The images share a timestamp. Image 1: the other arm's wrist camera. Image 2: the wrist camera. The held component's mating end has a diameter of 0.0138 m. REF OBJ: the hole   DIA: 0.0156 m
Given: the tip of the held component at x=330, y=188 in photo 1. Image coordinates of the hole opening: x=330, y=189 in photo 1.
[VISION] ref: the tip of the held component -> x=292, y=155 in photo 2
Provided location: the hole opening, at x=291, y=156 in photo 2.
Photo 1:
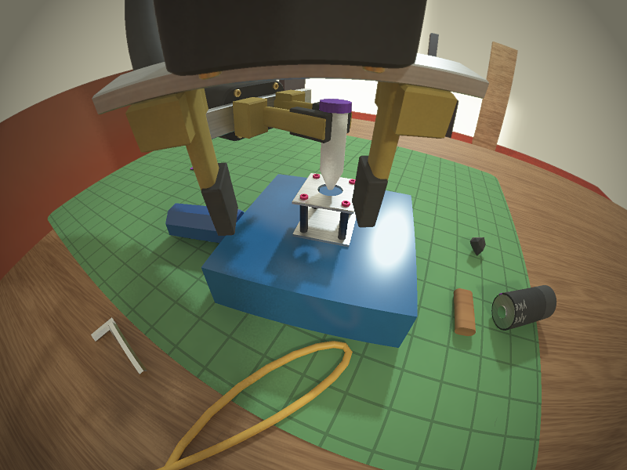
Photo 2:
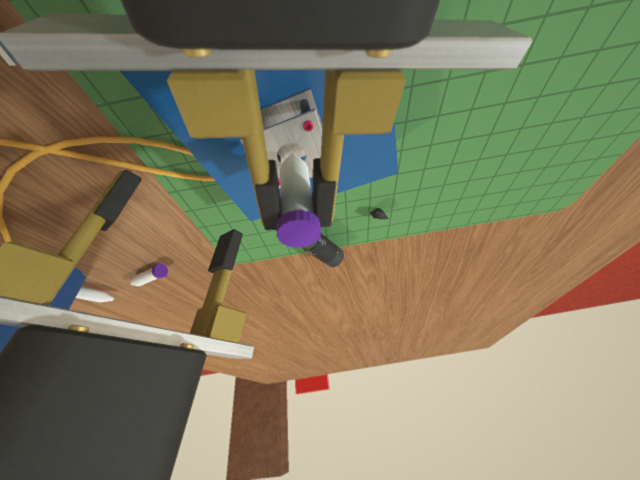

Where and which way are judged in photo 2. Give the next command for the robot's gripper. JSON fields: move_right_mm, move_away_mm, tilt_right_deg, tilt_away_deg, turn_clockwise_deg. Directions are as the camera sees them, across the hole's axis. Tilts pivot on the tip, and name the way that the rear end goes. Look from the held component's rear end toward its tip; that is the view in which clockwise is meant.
{"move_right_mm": -0.7, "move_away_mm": 0.5, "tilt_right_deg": 0, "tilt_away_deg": 0, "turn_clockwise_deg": 0}
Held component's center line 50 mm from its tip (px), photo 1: x=335, y=107
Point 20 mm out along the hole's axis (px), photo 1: x=332, y=159
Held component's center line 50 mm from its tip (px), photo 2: x=298, y=227
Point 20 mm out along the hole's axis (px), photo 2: x=293, y=180
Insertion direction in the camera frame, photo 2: [-0.10, -0.78, 0.62]
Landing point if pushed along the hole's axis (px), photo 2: x=292, y=155
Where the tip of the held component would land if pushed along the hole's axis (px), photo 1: x=330, y=188
